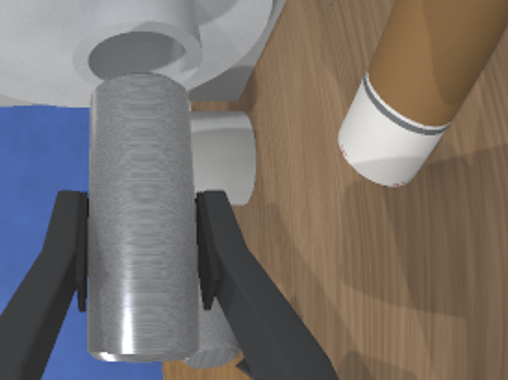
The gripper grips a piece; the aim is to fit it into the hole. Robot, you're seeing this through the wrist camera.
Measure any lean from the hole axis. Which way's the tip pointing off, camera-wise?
Toward the camera.

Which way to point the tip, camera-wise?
Away from the camera.

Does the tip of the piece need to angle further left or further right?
Further left

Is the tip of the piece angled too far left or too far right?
Too far right
